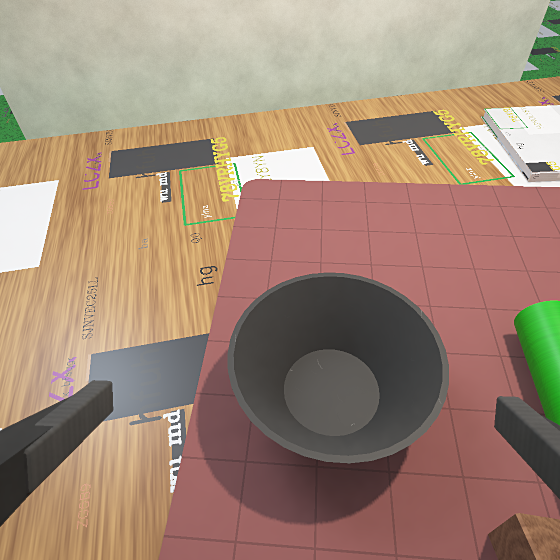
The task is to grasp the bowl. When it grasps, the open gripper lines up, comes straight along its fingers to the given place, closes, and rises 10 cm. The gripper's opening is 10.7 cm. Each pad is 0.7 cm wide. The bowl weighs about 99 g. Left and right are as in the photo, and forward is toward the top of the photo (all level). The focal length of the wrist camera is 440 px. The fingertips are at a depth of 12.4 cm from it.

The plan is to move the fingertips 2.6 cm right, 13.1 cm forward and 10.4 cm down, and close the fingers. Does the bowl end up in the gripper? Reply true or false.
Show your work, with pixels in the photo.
Open fingertips: [249, 288] and [413, 292]
Their height above the table: 3.9 cm
Way in: clear.
The fingers overlap it by 1.7 cm from their tips.
They meet a corner or a slope.
That's too steep for friction to hold.
Answer: false

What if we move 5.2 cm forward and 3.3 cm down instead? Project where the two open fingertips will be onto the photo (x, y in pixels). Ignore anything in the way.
[168, 321] and [425, 329]

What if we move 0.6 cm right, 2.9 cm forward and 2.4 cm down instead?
[169, 354] and [462, 365]
